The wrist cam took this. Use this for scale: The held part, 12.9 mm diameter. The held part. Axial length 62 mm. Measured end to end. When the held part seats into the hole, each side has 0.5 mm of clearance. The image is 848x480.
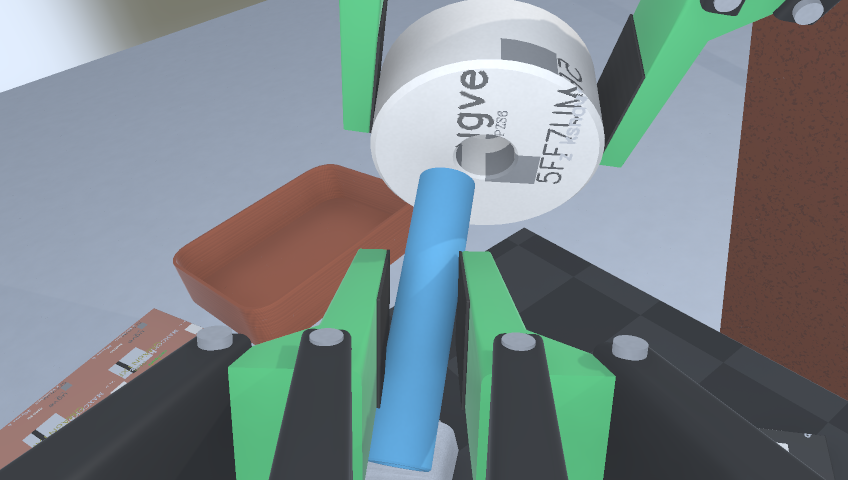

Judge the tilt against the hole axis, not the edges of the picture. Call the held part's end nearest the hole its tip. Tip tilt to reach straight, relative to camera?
13° away from the camera.

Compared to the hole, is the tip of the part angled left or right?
Right.

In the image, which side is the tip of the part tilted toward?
Right

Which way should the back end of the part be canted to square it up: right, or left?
It should be canted right.

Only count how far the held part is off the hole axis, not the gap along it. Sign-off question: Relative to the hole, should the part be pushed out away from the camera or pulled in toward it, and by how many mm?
In toward the camera, 0.9 mm

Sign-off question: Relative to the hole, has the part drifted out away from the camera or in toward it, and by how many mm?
Out away from the camera, 0.9 mm

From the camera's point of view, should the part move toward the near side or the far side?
Toward the near side.

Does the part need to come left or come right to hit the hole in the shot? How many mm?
Right, 8.7 mm

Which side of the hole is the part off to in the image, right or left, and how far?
Left, 8.7 mm
